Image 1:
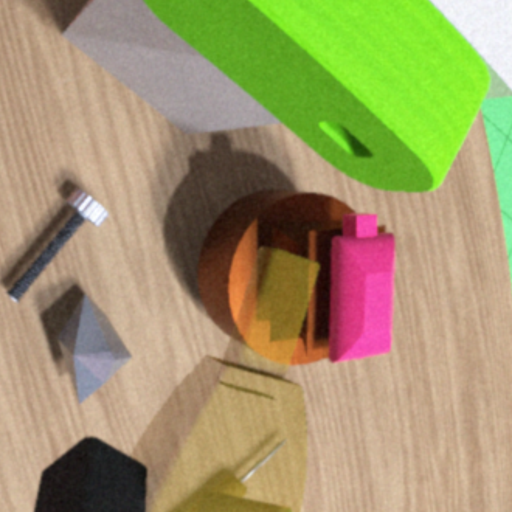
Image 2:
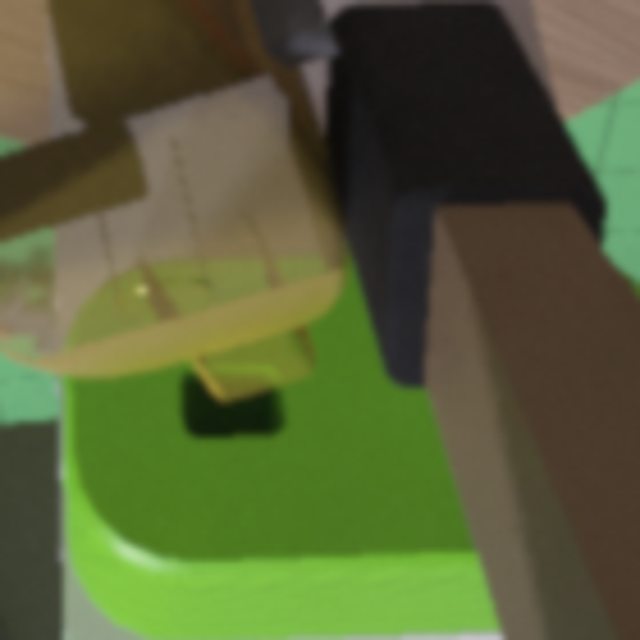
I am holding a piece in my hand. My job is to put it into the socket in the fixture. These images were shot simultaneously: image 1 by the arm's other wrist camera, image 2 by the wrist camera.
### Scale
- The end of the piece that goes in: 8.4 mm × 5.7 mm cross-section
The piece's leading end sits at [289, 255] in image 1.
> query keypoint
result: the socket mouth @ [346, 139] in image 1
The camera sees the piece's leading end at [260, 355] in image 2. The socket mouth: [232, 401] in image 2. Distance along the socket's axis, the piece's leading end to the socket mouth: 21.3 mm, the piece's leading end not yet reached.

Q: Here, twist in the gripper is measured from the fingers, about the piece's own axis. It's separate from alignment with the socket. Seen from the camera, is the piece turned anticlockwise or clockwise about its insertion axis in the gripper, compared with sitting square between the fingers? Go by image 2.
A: Anticlockwise
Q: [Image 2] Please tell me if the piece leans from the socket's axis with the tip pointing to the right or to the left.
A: right
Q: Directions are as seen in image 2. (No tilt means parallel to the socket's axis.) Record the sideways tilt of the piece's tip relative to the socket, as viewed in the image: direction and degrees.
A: Right, 14°
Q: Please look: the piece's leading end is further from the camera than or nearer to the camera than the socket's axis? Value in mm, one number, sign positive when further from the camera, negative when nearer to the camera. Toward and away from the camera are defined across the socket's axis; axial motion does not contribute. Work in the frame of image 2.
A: -4.8
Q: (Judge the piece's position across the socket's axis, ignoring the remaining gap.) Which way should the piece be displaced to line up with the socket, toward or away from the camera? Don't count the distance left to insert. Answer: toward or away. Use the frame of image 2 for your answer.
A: away
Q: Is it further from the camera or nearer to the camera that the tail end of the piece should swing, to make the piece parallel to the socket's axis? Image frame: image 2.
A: further
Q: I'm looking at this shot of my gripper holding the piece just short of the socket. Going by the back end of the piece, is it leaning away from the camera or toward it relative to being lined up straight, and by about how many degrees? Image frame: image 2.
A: Toward the camera, 9°
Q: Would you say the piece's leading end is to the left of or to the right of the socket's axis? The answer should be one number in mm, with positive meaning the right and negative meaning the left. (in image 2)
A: 1.6
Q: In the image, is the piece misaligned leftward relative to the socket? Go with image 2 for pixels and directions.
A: No
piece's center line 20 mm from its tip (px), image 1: [247, 387]
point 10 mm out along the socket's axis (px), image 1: [314, 191]
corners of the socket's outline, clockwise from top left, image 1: [315, 123], [337, 120], [376, 157], [354, 157]
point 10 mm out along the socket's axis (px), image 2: [240, 354]
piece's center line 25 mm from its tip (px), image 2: [187, 239]
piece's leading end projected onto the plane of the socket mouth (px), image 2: [241, 457]
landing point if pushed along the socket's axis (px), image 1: [362, 137]
